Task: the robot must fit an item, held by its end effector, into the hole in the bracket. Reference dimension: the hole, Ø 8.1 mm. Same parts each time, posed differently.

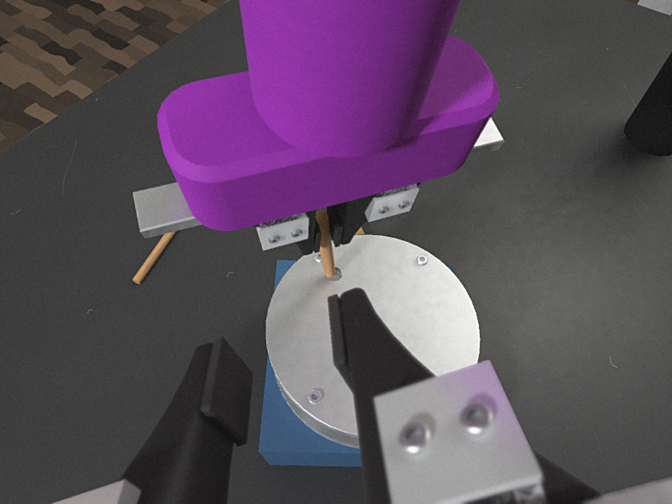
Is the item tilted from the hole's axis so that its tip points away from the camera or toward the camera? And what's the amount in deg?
Away, 6°
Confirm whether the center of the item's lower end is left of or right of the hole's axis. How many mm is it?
Left, 2.4 mm
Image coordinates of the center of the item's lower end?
(329,271)
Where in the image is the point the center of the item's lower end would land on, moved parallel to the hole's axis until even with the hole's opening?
(329,275)

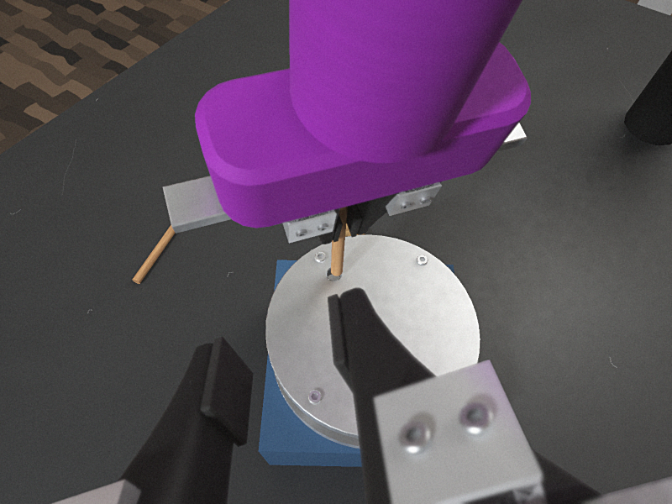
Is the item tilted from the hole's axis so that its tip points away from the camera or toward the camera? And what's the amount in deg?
0°
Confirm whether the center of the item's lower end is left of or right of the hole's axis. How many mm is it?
Right, 1.4 mm
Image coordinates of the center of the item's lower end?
(336,270)
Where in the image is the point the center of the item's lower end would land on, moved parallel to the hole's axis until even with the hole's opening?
(336,274)

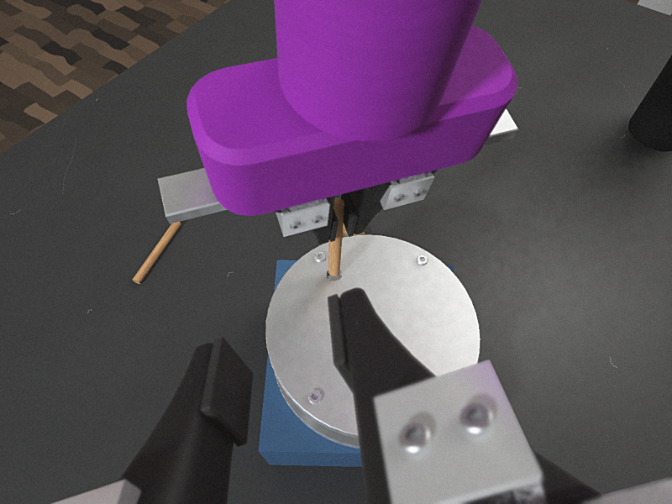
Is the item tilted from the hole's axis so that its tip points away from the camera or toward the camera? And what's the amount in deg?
0°
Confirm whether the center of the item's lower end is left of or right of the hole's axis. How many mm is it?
0.0 mm
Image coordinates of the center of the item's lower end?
(334,270)
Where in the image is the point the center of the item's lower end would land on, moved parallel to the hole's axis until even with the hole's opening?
(334,274)

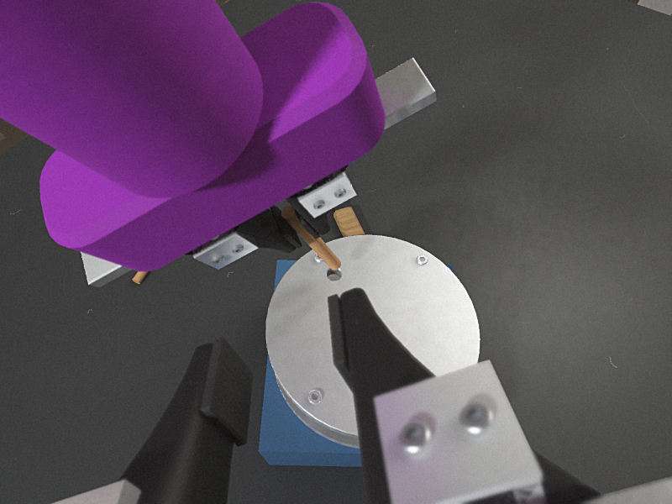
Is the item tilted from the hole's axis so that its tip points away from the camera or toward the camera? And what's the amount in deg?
Away, 8°
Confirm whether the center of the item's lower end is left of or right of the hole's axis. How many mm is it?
Right, 0.4 mm
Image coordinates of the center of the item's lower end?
(335,264)
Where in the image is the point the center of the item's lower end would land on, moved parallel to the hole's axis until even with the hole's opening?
(334,277)

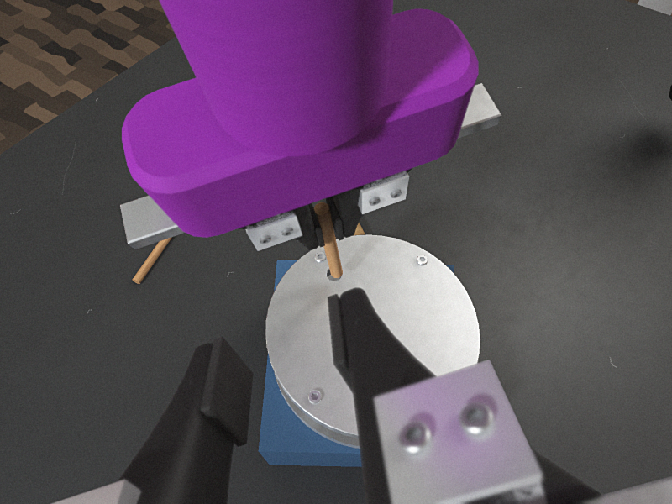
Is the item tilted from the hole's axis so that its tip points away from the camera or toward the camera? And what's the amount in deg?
Away, 2°
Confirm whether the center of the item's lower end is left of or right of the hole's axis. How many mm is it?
Right, 1.5 mm
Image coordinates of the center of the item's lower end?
(336,272)
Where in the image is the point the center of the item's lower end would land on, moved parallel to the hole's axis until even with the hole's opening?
(336,280)

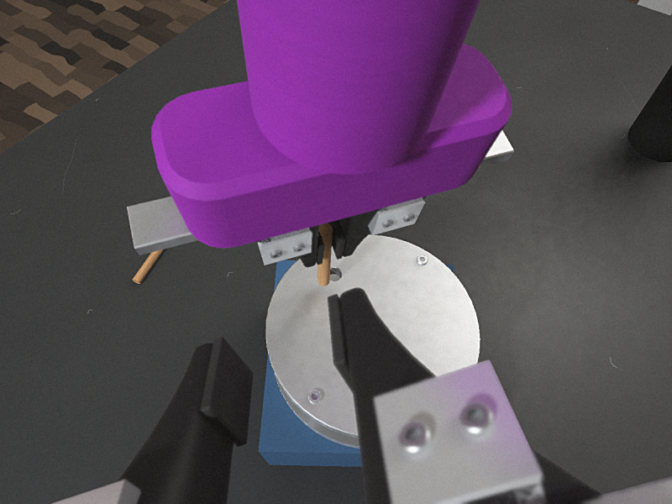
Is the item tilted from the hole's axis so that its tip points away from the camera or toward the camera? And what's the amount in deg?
Away, 7°
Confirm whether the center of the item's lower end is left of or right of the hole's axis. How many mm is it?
Left, 5.5 mm
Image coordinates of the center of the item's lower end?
(323,280)
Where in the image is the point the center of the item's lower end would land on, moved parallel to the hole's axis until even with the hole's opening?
(323,286)

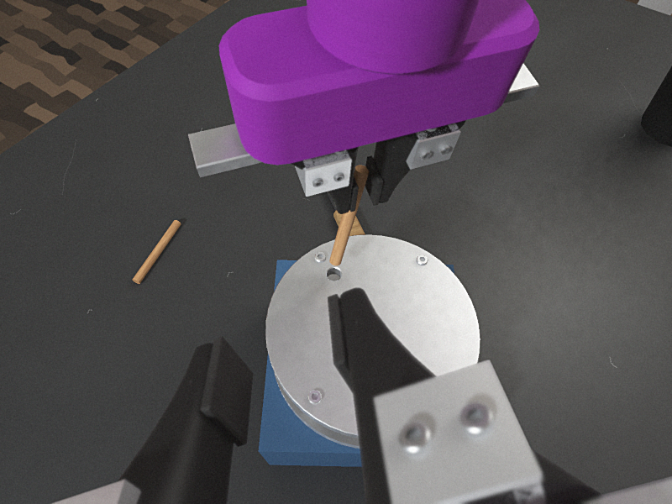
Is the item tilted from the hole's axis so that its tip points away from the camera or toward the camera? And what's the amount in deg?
Toward, 14°
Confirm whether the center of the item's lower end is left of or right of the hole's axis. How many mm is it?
Right, 0.4 mm
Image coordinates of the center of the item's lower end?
(335,261)
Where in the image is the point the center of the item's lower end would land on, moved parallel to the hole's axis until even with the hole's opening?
(334,271)

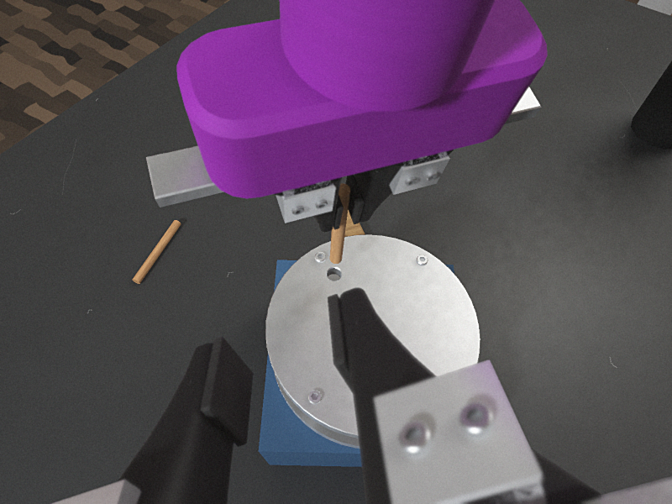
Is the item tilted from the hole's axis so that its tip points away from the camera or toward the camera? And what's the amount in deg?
Away, 3°
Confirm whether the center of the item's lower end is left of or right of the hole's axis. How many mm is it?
Right, 0.6 mm
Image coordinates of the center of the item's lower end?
(335,258)
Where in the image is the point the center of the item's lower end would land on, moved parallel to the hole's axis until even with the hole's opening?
(335,274)
